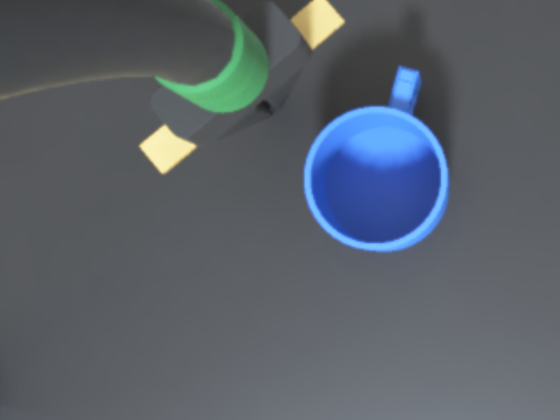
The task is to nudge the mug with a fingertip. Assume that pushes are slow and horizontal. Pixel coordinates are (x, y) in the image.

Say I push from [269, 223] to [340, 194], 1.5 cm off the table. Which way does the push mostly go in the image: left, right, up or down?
right

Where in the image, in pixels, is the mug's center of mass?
[384, 174]

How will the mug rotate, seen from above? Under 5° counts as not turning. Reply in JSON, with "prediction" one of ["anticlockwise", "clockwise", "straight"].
{"prediction": "straight"}
